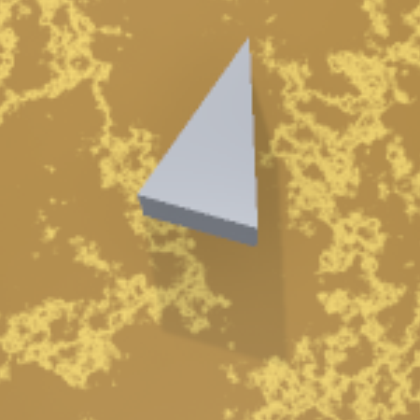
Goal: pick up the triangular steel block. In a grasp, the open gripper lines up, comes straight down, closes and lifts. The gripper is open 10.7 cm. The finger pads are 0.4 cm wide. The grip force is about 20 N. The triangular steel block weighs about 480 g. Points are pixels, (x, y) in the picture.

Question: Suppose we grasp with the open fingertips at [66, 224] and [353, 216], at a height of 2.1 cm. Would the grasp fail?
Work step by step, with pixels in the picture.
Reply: Way in: clear.
The fingers overlap it by 1.8 cm from their tips.
They meet a corner or a slope.
That's too steep for friction to hold.
Answer: Yes.
